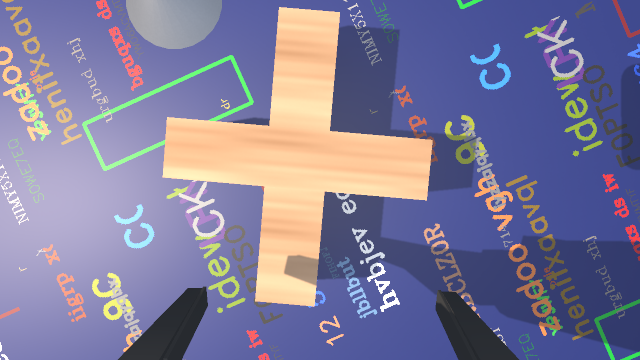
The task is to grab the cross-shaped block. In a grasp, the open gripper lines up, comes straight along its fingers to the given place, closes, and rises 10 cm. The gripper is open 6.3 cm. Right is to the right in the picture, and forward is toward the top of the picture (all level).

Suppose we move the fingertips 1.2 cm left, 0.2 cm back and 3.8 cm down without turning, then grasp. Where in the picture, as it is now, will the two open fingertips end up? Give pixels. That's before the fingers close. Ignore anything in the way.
(206, 265) and (372, 267)

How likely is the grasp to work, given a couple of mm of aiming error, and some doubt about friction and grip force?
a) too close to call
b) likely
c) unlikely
b

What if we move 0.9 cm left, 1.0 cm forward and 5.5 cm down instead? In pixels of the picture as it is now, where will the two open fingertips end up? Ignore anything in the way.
(226, 227) and (375, 229)

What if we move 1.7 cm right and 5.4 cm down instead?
(288, 251) and (437, 253)

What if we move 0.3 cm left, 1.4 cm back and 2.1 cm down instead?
(218, 314) and (406, 317)
